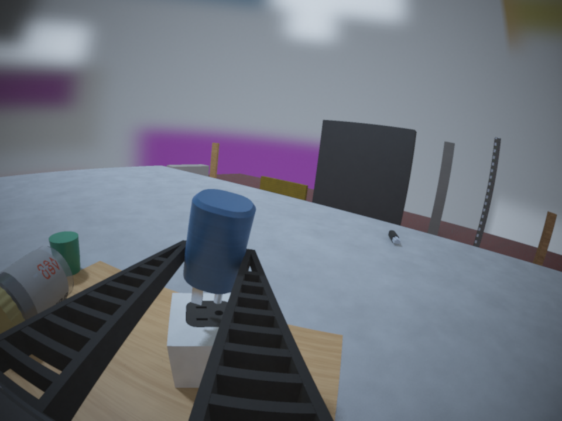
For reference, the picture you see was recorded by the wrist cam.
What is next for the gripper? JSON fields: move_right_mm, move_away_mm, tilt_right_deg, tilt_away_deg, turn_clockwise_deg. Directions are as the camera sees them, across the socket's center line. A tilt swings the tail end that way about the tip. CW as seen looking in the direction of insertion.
{"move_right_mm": 1.1, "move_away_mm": 6.1, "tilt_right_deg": -7, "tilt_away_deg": 9, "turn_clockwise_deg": -17}
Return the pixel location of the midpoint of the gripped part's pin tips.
(207, 299)
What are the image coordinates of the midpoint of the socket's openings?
(209, 313)
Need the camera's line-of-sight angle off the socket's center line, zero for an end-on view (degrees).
53
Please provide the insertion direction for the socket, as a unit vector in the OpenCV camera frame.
[-0.12, 0.96, 0.24]
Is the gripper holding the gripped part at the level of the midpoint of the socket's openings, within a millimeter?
no
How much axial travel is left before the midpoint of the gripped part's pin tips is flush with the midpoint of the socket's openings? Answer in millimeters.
15 mm
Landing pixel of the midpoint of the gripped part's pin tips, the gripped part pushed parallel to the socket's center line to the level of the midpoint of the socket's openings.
(208, 318)
